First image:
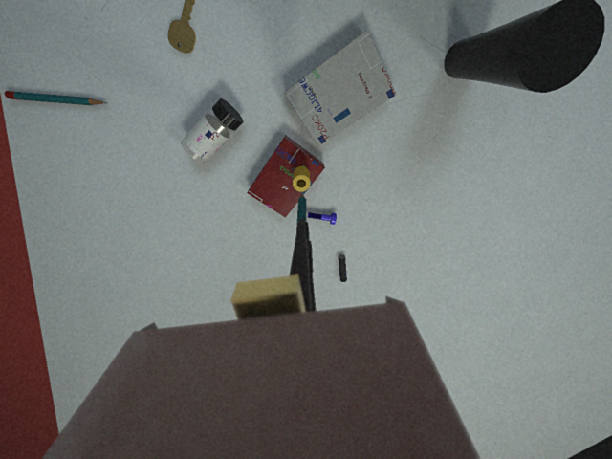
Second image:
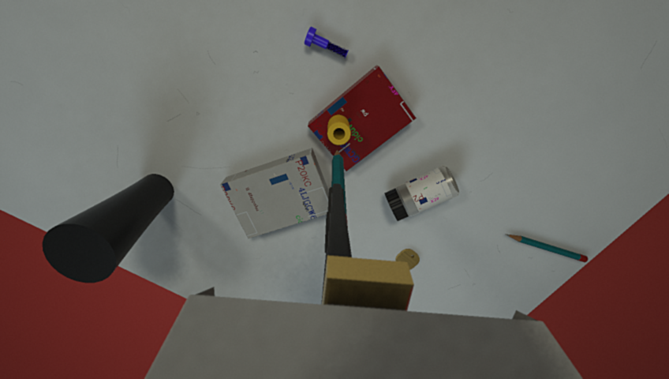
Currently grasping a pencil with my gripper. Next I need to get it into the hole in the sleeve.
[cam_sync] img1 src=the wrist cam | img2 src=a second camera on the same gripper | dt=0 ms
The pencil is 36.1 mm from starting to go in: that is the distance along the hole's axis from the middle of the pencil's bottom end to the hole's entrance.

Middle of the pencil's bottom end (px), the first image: (302, 193)
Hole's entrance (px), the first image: (301, 183)
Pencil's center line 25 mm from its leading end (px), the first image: (302, 203)
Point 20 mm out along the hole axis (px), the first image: (301, 190)
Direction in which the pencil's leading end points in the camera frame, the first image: [0.00, -0.44, 0.90]
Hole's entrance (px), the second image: (339, 133)
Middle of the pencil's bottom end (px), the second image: (337, 150)
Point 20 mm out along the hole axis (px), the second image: (339, 140)
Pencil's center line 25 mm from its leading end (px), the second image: (337, 163)
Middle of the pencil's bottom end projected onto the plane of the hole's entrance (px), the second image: (336, 137)
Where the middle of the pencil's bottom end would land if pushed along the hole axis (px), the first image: (302, 180)
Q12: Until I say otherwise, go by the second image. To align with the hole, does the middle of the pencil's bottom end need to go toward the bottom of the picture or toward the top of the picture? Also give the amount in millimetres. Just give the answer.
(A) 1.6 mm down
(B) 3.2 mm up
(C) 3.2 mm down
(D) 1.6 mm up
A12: B
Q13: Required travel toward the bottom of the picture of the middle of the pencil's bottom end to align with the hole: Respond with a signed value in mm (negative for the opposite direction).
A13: -3.2
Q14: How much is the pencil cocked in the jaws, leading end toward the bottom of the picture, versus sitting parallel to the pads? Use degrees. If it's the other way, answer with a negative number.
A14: 0
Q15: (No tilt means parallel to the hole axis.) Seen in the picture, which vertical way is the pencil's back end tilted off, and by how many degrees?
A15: Down, 3°
